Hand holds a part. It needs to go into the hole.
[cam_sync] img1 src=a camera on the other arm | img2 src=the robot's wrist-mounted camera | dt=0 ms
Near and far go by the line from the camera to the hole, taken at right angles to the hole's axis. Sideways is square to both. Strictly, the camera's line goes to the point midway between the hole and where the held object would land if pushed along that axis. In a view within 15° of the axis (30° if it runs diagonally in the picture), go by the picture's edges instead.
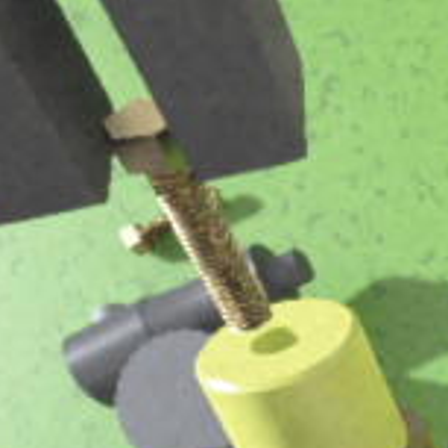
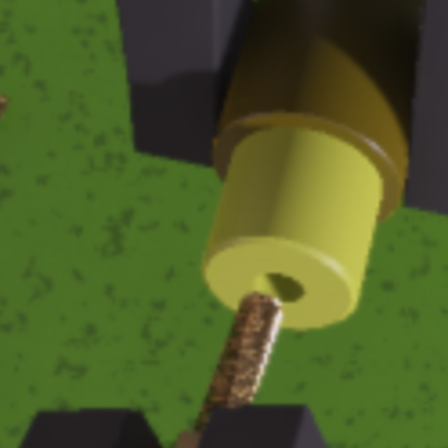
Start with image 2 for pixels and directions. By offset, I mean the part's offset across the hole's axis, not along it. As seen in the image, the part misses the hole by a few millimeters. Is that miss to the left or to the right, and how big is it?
To the left, 0.8 mm
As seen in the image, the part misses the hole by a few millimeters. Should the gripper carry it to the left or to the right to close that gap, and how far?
To the right, 0.8 mm
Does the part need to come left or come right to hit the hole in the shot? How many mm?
Right, 0.8 mm
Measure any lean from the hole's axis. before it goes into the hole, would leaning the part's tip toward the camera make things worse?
no
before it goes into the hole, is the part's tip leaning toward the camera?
no
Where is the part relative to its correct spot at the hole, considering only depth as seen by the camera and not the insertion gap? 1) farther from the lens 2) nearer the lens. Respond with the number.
2
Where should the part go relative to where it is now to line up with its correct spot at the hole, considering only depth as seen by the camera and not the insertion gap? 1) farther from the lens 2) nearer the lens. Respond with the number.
1
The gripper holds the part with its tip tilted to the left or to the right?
The tip is tilted to the right.
